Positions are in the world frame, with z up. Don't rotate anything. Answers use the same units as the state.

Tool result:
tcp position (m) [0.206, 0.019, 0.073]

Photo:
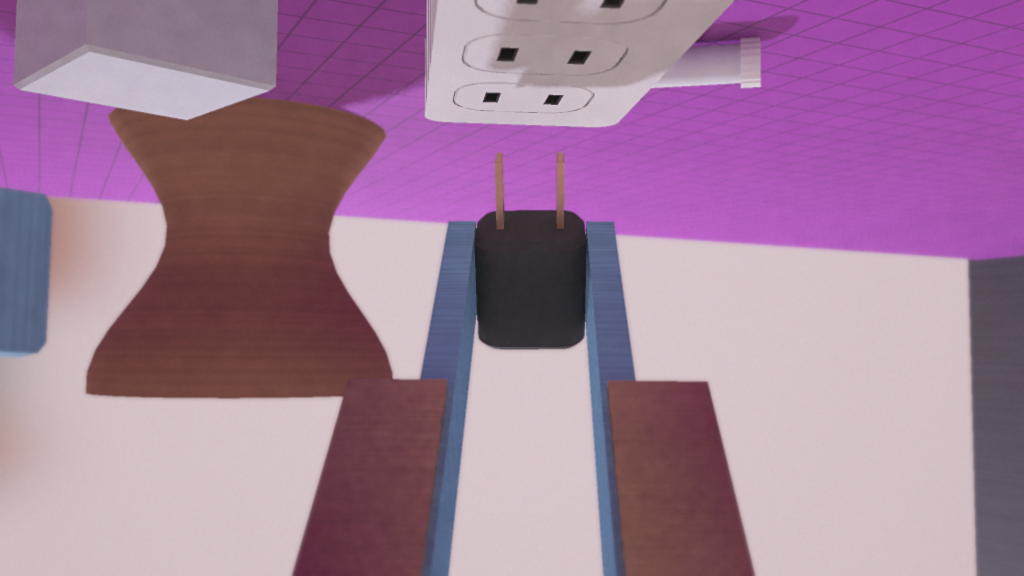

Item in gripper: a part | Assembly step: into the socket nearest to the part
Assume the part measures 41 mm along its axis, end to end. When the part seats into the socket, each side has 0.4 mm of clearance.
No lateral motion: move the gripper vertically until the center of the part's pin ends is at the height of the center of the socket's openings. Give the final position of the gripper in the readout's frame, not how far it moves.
[0.206, 0.019, 0.062]
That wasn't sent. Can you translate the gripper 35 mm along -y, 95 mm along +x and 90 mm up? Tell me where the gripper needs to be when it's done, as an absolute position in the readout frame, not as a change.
[0.301, -0.016, 0.163]
